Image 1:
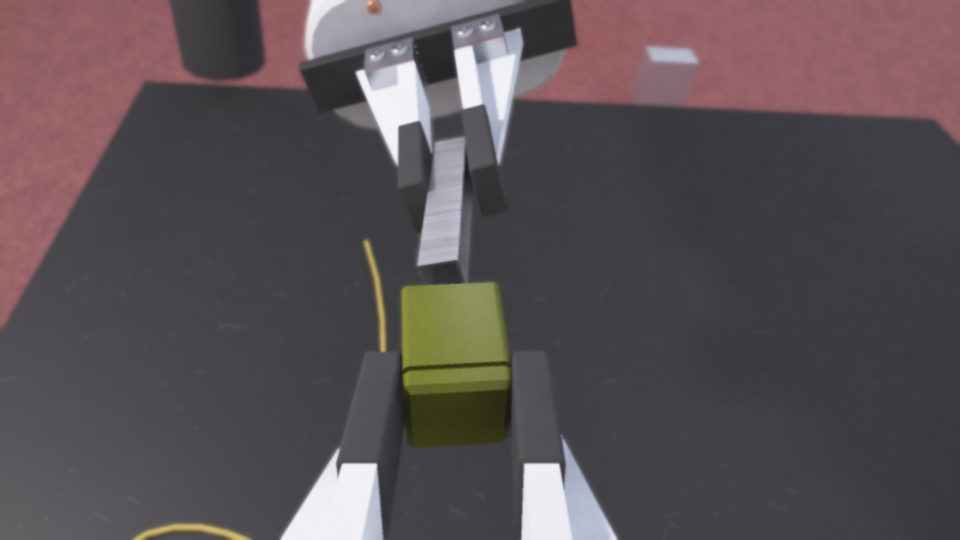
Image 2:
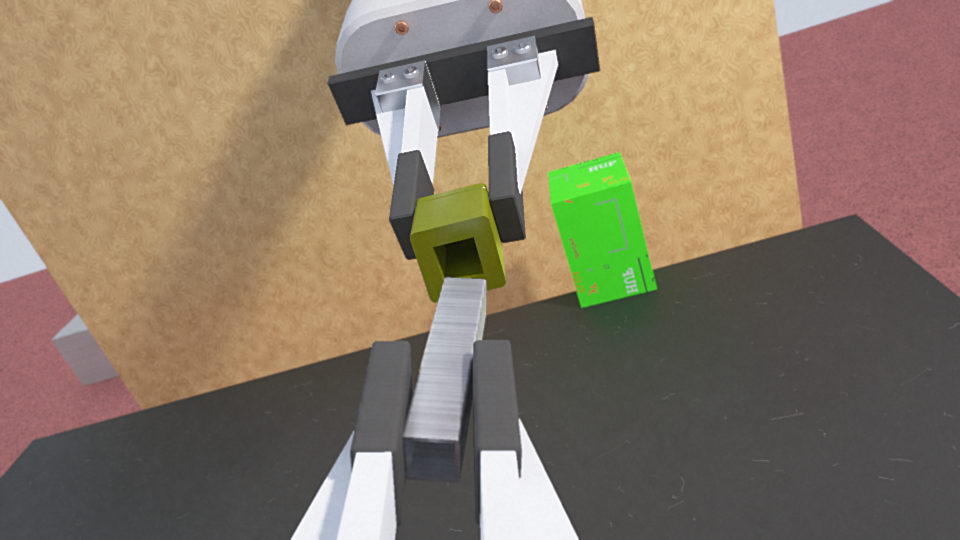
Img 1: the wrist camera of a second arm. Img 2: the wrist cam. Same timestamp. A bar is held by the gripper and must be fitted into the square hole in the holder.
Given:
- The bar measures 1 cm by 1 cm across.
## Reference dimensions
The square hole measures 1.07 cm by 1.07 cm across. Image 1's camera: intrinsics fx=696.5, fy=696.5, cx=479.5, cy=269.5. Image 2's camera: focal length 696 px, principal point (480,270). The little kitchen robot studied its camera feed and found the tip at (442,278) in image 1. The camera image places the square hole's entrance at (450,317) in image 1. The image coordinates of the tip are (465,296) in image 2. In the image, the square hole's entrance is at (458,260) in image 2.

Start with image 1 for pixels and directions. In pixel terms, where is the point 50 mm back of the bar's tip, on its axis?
(454,160)
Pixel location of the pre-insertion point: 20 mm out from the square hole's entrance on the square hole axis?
(445,255)
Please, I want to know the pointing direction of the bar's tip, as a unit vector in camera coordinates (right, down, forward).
[-0.03, 0.67, -0.74]
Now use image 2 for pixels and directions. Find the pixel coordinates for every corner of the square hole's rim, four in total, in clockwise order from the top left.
(432,247), (473,237), (484,274), (444,283)
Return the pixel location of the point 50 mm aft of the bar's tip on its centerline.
(434,445)
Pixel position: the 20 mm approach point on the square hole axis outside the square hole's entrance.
(457,297)
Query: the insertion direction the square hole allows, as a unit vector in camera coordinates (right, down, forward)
[-0.02, -0.44, 0.90]
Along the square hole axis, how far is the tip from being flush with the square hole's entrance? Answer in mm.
15 mm
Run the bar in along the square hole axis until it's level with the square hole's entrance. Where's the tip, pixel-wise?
(465,269)
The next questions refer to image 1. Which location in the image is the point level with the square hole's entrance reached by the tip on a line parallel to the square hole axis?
(445,325)
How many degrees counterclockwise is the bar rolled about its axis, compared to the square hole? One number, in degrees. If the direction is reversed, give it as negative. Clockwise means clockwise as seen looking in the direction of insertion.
-15
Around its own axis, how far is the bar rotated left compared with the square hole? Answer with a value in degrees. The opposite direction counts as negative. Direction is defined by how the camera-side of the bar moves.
15
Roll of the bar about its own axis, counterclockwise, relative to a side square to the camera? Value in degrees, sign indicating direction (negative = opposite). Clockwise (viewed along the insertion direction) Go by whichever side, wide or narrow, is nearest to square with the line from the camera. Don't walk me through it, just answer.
-19
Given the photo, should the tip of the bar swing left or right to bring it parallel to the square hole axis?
right
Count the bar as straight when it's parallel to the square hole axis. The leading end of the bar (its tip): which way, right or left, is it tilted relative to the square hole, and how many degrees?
Left, 7°
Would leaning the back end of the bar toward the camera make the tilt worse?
No
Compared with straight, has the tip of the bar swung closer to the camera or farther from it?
closer
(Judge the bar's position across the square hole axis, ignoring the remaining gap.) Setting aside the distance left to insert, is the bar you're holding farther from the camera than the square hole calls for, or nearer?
Farther
